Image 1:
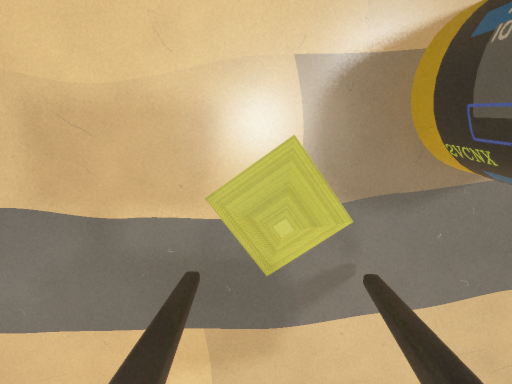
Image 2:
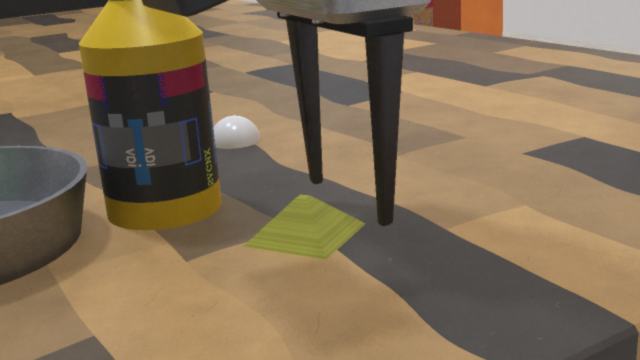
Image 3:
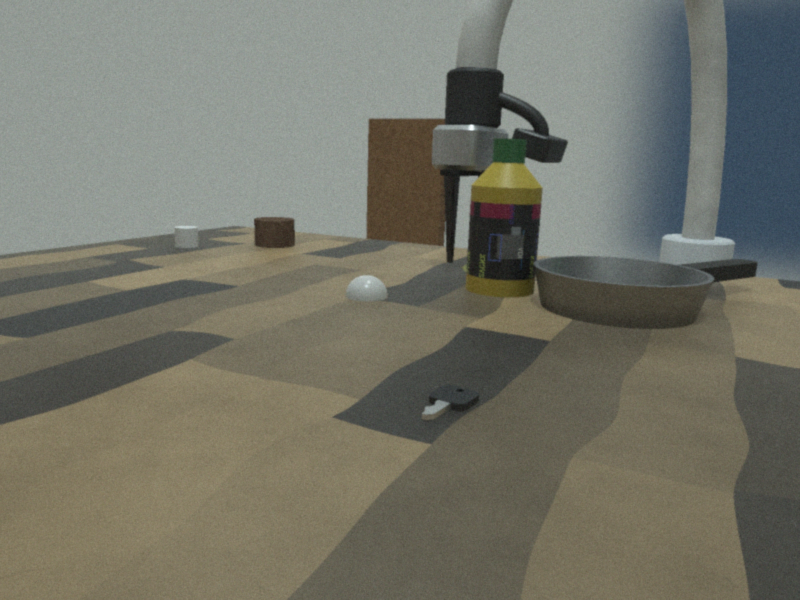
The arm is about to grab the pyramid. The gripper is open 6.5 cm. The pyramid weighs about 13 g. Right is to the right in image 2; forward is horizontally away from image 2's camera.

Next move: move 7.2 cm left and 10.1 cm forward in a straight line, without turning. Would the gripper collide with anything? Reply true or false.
true
